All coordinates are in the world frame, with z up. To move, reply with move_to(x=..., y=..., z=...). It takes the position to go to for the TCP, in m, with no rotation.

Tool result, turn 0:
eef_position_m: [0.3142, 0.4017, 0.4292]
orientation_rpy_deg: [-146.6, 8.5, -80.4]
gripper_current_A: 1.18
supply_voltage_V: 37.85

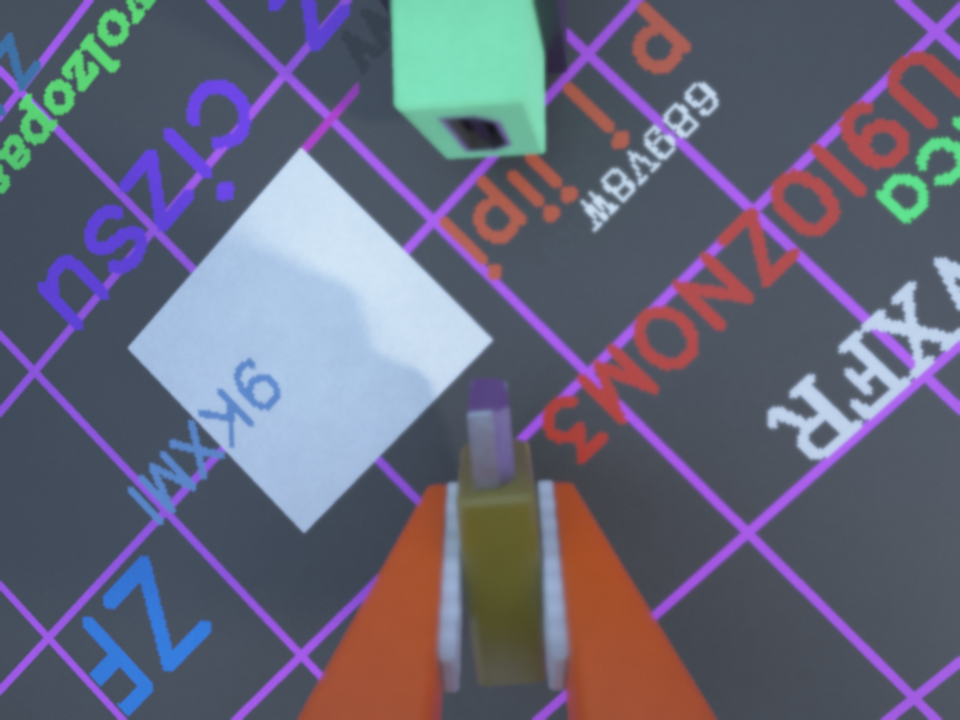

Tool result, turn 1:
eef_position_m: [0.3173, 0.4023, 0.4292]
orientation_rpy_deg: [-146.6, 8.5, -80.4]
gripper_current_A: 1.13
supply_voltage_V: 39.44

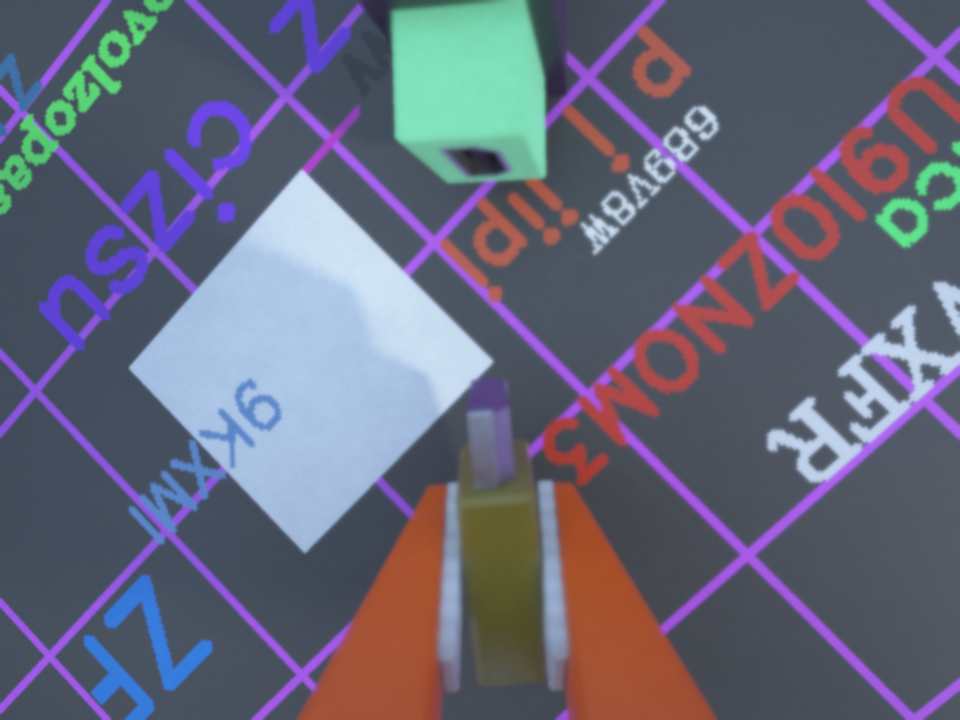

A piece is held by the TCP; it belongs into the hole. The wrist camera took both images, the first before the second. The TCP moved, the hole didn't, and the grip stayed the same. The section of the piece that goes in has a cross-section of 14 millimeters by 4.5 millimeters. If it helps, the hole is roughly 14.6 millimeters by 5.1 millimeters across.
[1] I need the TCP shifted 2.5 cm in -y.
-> move_to(x=0.3173, y=0.3773, z=0.4292)
